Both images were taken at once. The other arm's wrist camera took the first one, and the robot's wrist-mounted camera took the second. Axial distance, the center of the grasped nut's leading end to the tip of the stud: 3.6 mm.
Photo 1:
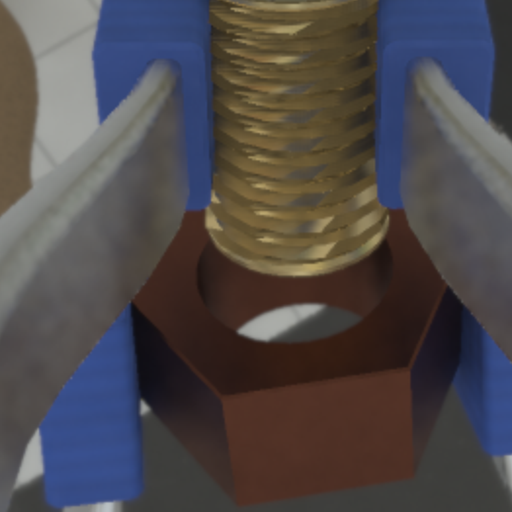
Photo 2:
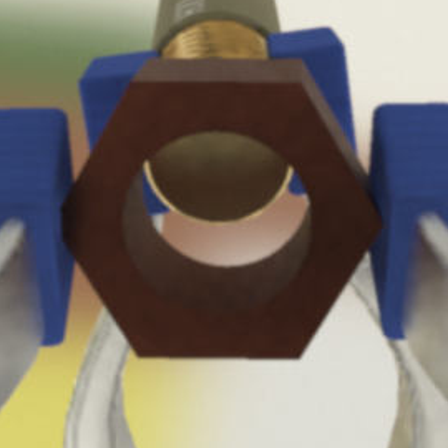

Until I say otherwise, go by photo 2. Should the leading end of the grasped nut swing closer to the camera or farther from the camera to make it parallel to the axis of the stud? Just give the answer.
closer

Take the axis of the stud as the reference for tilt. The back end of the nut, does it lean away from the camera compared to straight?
No

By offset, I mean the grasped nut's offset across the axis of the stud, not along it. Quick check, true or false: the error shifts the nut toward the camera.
False

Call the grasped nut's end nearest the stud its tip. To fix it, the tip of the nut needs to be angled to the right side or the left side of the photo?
It needs to be angled to the left side.

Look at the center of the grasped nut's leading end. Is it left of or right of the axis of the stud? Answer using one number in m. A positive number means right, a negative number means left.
0.0008

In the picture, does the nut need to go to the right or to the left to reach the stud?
It needs to go to the left.

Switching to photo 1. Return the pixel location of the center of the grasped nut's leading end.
(294, 266)

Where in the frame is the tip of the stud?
(298, 224)

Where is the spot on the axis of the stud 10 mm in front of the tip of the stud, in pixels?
(300, 299)

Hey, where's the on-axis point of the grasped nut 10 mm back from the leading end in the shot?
(300, 331)

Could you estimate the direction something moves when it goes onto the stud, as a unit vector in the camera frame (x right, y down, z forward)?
[-0.01, -0.89, -0.46]

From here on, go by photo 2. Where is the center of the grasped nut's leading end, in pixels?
(226, 185)

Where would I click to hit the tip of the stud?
(219, 157)

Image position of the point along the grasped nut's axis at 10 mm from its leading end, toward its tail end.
(221, 207)

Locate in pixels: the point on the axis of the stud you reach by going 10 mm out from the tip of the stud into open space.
(219, 187)

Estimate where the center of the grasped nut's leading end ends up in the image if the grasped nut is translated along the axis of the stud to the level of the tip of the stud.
(225, 174)

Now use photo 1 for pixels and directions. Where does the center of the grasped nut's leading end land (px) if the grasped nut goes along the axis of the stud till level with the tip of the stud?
(293, 238)
